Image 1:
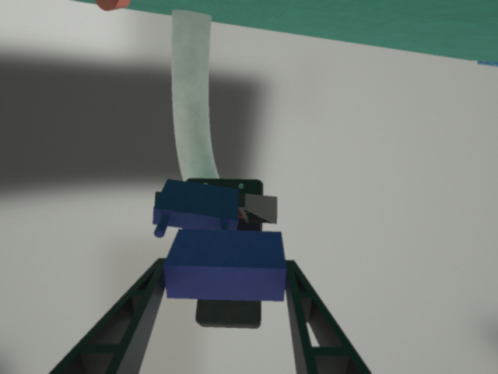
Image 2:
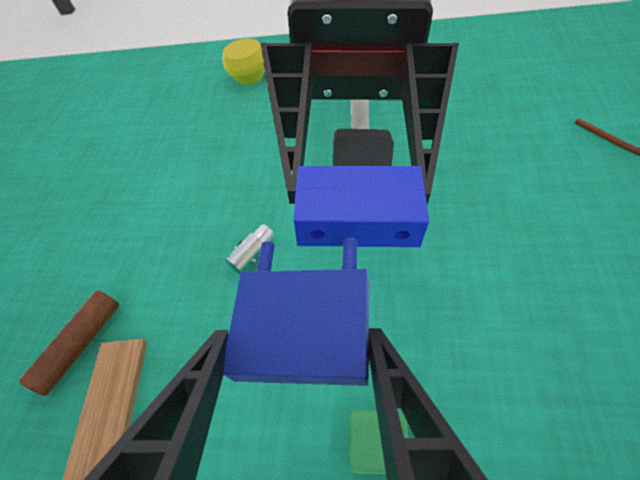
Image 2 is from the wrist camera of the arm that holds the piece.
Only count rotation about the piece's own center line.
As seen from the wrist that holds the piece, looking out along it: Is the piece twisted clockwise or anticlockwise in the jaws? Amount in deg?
Anticlockwise, 10°
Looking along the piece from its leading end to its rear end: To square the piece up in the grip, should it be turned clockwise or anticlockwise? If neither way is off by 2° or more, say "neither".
Anticlockwise
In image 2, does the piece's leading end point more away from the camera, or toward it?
Away
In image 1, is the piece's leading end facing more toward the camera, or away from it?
Toward
